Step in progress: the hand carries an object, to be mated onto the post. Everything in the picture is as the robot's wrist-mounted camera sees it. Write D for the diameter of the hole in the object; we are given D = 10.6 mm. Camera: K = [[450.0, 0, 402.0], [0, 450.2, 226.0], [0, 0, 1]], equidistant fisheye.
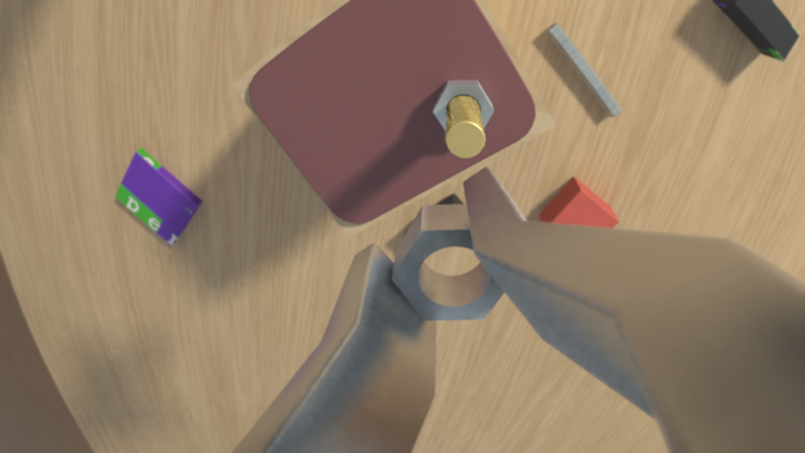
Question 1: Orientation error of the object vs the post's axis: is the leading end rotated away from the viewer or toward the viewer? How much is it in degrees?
2° away
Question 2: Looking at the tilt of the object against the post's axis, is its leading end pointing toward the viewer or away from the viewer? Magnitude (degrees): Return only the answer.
2° away
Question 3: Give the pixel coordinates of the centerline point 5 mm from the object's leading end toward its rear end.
[453, 265]
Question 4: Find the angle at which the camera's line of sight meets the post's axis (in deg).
19
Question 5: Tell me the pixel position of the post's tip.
[465, 140]
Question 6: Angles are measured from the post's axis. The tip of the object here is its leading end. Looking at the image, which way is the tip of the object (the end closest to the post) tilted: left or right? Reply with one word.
left
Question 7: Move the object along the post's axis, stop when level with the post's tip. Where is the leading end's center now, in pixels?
[454, 154]
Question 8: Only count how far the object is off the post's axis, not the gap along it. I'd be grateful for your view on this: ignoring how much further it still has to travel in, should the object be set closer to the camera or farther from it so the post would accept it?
closer
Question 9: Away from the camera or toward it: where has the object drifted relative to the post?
Away from it
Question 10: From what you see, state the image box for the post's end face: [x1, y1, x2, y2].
[445, 121, 484, 158]
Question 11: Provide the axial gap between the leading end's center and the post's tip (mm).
43
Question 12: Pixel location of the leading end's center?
[452, 248]
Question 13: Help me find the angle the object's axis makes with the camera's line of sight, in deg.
31
